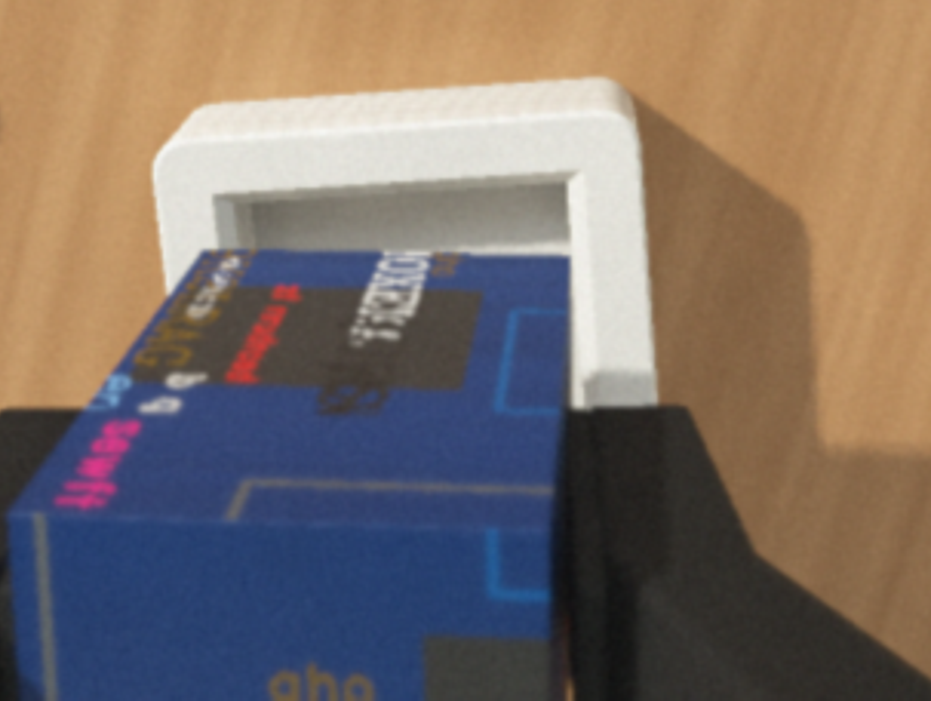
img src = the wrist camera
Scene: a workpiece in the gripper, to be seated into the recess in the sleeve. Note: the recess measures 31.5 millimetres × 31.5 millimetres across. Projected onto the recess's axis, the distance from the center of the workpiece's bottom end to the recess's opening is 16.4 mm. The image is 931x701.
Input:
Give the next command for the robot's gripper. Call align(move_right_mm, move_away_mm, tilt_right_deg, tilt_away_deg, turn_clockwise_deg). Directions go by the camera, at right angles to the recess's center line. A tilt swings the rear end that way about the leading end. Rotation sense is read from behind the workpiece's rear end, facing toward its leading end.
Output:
align(0.7, 1.2, 2, -1, -4)

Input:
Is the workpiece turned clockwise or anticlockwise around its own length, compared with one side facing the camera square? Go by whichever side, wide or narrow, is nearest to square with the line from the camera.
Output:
Anticlockwise
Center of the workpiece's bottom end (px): (390, 425)
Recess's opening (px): (412, 358)
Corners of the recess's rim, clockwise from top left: (229, 208), (567, 187), (591, 504), (265, 521)
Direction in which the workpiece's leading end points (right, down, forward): [0.08, -0.17, 0.98]
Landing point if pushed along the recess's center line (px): (408, 345)
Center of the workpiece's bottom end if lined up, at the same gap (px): (395, 439)
